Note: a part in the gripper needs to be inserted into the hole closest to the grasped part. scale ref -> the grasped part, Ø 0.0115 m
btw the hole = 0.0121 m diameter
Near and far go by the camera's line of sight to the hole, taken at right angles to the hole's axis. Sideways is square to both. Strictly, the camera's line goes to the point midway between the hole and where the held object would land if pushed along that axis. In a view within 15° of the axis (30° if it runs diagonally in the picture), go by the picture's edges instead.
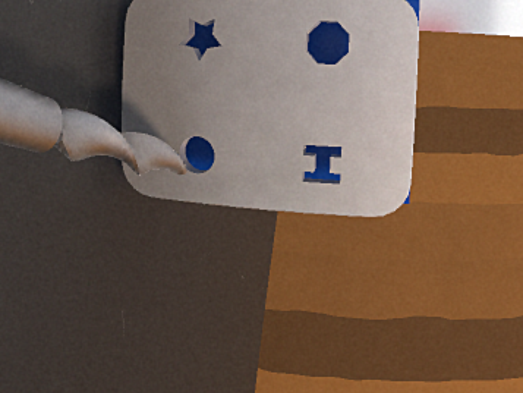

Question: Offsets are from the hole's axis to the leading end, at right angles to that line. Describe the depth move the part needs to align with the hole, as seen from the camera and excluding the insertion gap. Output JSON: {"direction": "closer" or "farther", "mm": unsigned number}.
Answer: {"direction": "closer", "mm": 4.7}
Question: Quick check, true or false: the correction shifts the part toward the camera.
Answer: True
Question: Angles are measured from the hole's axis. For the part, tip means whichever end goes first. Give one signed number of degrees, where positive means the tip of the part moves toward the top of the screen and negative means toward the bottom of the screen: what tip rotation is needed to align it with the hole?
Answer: 18
